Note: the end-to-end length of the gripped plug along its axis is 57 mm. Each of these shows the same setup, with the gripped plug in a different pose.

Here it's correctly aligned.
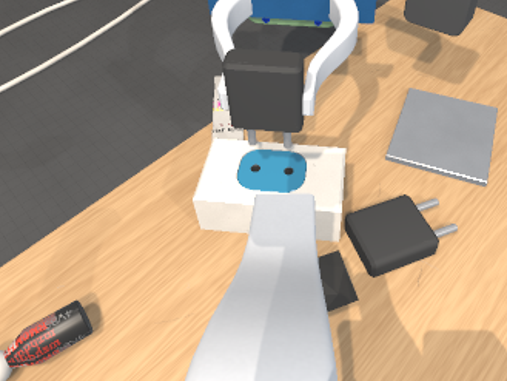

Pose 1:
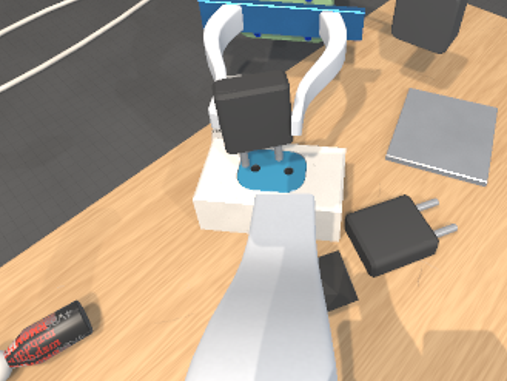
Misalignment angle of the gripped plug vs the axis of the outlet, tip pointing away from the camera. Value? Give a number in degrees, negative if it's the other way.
0

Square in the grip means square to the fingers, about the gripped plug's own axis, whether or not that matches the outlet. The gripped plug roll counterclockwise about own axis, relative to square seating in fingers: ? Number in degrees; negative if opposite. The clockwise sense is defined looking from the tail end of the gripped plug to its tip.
19

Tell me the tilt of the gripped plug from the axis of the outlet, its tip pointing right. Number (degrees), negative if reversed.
2

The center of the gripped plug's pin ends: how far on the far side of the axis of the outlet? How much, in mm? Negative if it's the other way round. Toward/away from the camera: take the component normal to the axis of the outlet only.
1.3

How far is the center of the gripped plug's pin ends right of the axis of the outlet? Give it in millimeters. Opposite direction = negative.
-5.0

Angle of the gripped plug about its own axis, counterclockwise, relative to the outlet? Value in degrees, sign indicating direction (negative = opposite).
19

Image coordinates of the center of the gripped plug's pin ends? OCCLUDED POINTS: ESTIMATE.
(262, 161)

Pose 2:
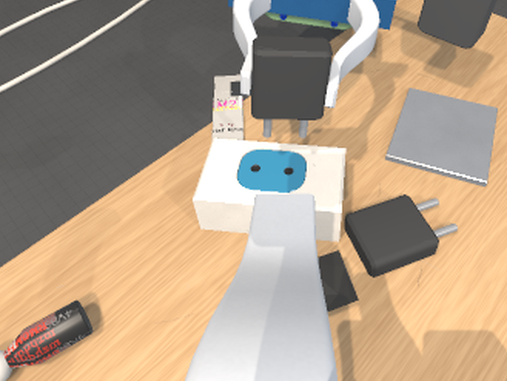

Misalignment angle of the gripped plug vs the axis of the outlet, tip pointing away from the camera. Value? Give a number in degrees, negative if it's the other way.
-2

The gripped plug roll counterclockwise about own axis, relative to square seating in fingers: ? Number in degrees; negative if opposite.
12

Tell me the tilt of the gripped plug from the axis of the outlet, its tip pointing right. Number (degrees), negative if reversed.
-6

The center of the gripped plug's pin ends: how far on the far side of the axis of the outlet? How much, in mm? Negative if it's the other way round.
2.2

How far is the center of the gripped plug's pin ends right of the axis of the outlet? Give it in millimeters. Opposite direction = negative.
8.2

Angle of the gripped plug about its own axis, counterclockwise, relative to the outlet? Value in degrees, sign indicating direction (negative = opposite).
11

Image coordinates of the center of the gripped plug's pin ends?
(284, 135)
